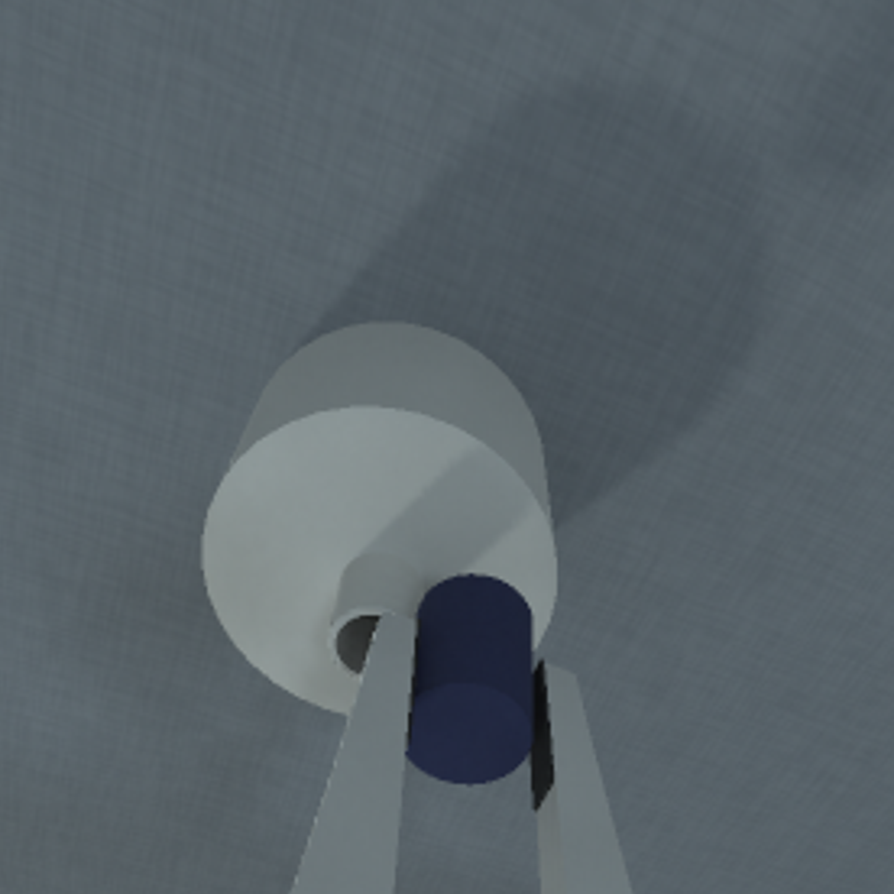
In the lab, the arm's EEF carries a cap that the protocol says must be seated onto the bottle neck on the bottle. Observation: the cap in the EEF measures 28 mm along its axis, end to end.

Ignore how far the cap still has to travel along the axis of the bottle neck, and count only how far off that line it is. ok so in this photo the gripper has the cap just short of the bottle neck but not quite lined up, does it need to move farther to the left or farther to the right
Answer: farther to the left
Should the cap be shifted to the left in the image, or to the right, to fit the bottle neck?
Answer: It should be shifted to the left.
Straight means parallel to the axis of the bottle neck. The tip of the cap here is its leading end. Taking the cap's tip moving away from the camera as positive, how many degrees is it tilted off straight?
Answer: -2.7°
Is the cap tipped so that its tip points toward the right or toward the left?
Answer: Its tip points toward the right.
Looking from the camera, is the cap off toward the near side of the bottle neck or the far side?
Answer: Near side
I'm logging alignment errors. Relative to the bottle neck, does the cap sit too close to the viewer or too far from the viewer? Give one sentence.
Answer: It sits too close to the viewer.
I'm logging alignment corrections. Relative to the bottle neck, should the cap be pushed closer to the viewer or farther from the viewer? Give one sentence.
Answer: It should be pushed farther from the viewer.
